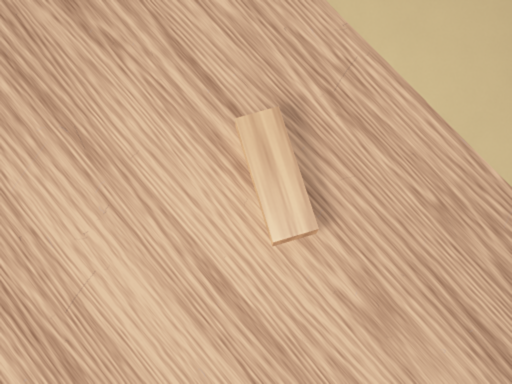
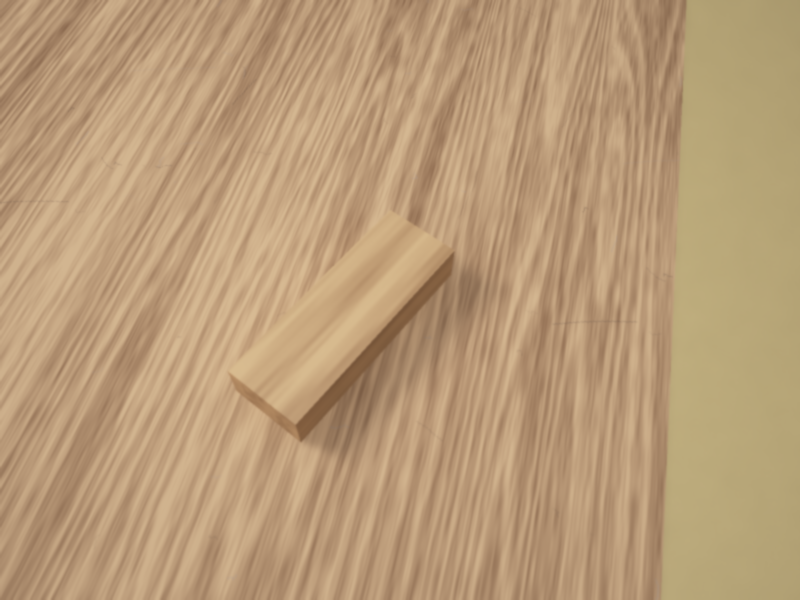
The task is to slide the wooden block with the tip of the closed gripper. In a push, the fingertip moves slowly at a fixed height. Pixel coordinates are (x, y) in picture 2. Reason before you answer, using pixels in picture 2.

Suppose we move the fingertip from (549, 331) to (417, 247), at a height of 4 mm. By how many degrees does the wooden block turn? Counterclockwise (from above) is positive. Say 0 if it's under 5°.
Center of mass: (348, 318)
Looking along the push, its line passes 29 mm right of the center of mass.
Pushing on the right turns it counterclockwise.
Answer: 23
